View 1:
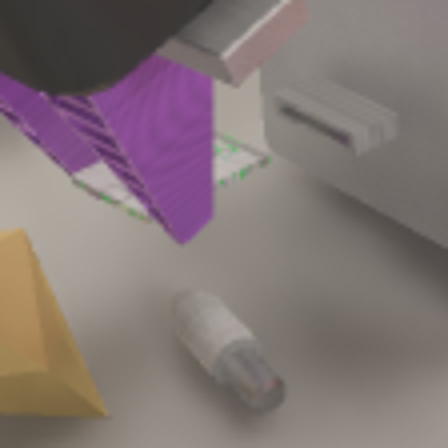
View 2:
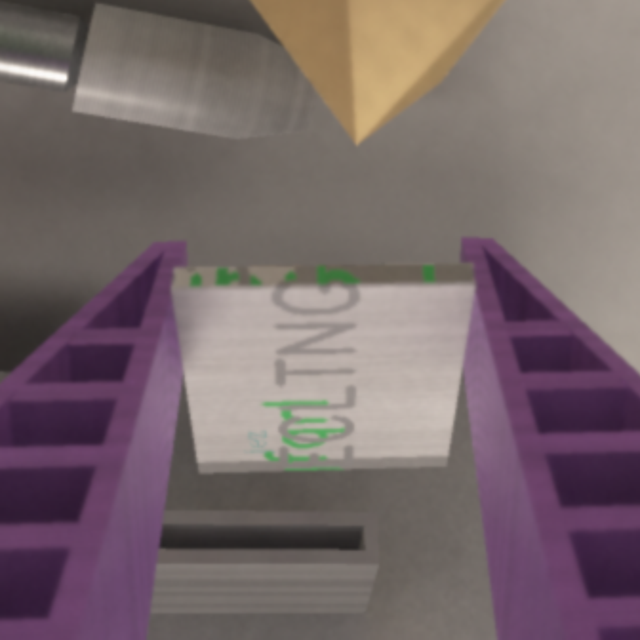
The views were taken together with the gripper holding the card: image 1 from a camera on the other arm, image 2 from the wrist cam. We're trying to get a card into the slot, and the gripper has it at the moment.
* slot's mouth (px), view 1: (313, 123)
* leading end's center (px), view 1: (231, 141)
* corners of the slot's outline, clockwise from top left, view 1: (277, 100), (350, 137), (350, 148), (278, 110)
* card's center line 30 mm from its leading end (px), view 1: (117, 196)
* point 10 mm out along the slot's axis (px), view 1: (277, 139)
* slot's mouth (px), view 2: (251, 536)
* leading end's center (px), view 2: (323, 460)
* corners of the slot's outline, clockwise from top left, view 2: (136, 523), (364, 525), (365, 550), (133, 548)
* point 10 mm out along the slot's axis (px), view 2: (257, 493)
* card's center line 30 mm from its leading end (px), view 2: (324, 289)
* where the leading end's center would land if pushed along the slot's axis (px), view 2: (308, 539)
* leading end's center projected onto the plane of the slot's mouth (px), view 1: (295, 113)
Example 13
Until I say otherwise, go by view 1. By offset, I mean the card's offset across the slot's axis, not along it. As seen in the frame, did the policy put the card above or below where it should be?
Above
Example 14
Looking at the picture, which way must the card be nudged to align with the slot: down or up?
Down
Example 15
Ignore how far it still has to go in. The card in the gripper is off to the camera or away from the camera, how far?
Away from the camera, 4.9 mm.
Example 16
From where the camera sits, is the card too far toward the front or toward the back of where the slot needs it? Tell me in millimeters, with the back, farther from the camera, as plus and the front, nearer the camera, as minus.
+4.9 mm
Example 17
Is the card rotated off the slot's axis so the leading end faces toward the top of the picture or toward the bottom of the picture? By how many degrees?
up, 1.7°
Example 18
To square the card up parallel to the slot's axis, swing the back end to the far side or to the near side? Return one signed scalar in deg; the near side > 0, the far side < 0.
-5.1
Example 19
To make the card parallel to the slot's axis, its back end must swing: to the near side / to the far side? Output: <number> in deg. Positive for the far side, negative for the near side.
5.1
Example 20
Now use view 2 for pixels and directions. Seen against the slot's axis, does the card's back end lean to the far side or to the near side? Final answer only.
near side
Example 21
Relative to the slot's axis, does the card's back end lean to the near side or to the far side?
near side
